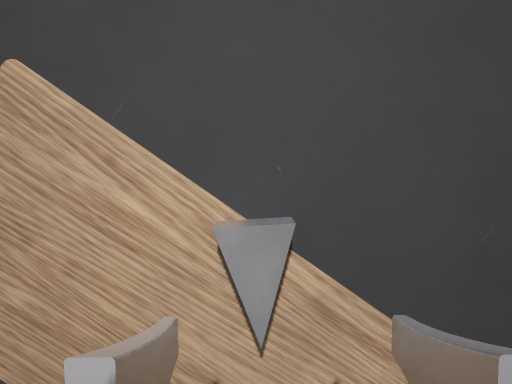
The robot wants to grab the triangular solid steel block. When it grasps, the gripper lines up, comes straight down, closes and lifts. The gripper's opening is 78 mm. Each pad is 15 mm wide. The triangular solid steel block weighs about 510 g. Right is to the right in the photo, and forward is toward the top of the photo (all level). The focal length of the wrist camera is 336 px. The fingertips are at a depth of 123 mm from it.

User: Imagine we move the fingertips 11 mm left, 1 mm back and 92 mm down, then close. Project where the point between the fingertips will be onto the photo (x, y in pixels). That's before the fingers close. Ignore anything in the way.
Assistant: (256, 265)

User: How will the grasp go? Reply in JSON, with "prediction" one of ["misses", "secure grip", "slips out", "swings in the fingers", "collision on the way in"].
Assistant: {"prediction": "misses"}
